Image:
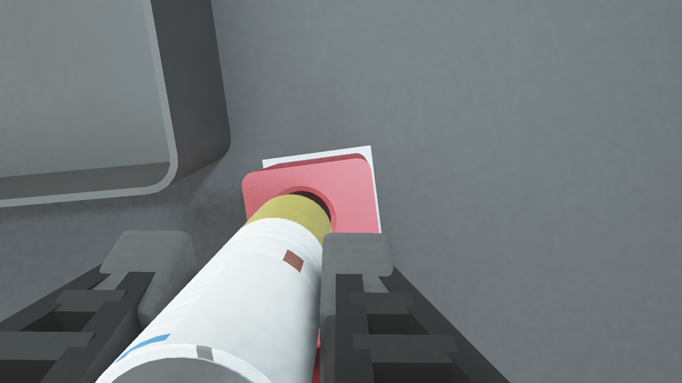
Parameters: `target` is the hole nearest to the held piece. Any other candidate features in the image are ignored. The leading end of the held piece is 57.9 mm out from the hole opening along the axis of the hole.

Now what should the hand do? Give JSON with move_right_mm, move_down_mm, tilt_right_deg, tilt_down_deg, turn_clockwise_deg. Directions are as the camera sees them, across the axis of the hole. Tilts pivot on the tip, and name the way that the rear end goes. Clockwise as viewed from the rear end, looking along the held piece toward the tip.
{"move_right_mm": -4.8, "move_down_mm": 8.0, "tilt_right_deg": 0, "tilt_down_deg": -3, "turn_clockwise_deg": 0}
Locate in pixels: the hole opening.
(301, 220)
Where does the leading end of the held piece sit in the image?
(291, 234)
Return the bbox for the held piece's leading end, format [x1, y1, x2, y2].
[251, 194, 332, 272]
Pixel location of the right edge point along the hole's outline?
(330, 221)
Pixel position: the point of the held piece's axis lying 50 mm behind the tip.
(234, 352)
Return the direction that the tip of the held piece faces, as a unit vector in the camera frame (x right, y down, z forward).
[0.03, -0.18, 0.98]
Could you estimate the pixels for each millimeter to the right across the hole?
2.8
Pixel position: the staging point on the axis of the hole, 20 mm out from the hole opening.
(293, 232)
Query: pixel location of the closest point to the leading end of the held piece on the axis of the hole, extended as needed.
(271, 268)
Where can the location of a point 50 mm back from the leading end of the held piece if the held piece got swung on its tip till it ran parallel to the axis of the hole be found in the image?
(230, 330)
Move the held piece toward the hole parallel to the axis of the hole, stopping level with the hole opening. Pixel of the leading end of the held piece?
(314, 198)
